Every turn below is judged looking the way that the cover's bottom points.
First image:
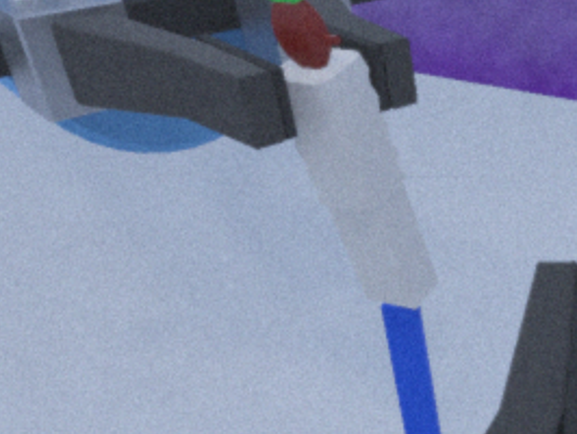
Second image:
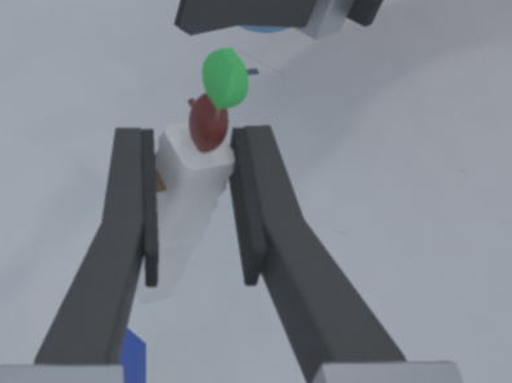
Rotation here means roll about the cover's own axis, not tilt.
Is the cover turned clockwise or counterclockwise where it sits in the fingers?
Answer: Counterclockwise

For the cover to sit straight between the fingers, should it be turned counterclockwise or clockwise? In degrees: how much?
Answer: Clockwise, 21 deg
